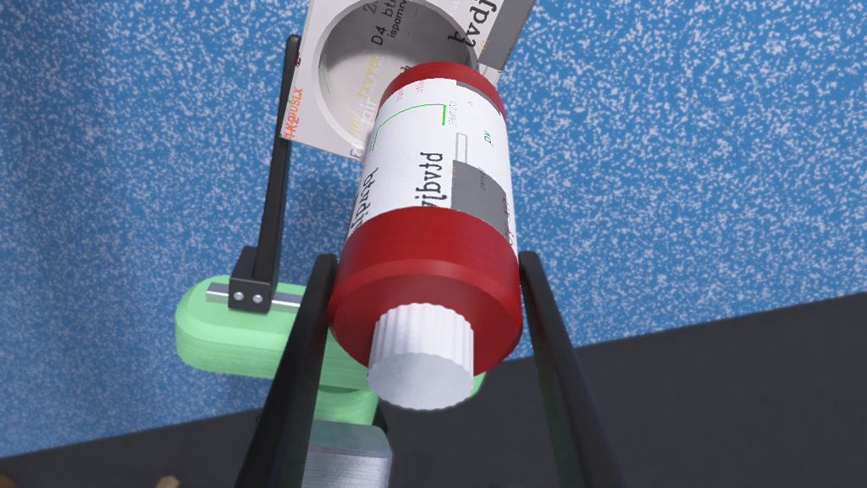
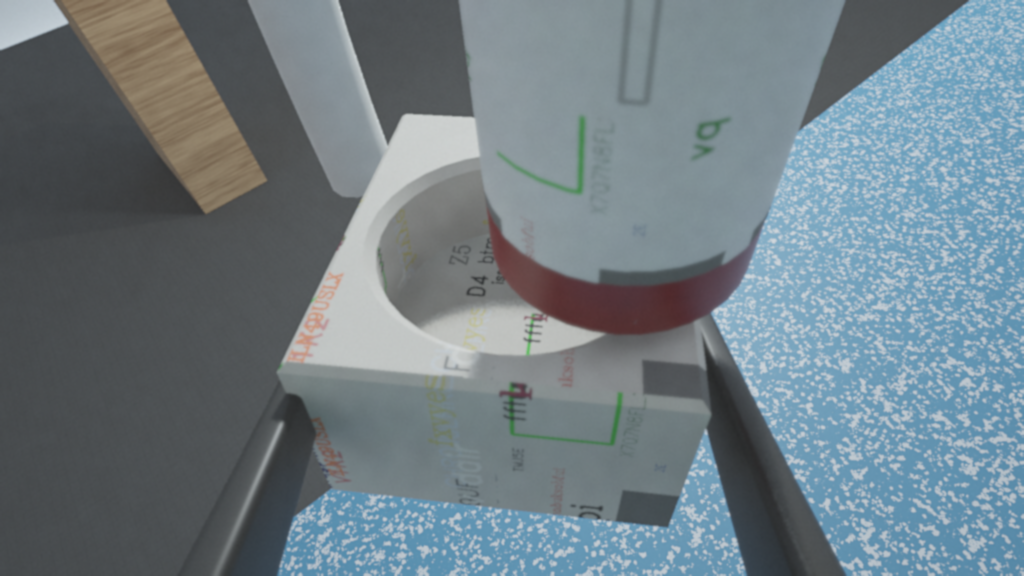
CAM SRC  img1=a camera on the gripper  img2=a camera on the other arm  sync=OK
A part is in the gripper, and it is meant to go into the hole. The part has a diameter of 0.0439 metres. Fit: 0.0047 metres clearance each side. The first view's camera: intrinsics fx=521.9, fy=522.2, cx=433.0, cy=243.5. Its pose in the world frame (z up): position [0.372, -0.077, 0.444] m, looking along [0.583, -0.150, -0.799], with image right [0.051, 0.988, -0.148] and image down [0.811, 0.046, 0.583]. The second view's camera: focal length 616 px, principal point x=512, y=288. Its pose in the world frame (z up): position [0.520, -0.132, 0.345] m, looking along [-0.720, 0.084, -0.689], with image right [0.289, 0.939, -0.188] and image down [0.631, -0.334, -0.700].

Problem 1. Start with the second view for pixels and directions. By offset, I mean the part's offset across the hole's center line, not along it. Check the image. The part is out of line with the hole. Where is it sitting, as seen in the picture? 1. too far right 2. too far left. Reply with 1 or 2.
1

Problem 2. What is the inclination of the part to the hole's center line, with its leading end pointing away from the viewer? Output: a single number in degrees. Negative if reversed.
6.1

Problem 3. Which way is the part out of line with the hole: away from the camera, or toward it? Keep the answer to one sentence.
It is out of line toward the camera.

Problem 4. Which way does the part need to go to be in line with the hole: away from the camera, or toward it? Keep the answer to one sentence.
It needs to go away from the camera.
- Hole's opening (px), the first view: x=396, y=84
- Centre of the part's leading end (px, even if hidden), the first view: x=441, y=119
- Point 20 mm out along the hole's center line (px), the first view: x=393, y=109
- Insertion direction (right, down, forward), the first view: [-0.02, -0.63, 0.78]
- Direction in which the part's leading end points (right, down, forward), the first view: [0.05, -0.69, 0.72]
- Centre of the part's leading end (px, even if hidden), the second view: x=617, y=237
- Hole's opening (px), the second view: x=516, y=237
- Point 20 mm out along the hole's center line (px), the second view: x=515, y=144
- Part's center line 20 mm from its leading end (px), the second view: x=626, y=144
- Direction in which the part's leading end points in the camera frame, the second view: [0.06, 0.63, 0.77]
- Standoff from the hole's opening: 5.1 mm
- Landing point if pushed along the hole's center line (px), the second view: x=614, y=259
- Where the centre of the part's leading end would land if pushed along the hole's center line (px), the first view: x=441, y=113

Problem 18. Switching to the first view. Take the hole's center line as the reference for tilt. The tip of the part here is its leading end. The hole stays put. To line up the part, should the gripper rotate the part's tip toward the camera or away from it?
Rotate the tip 5.1° away from the camera.
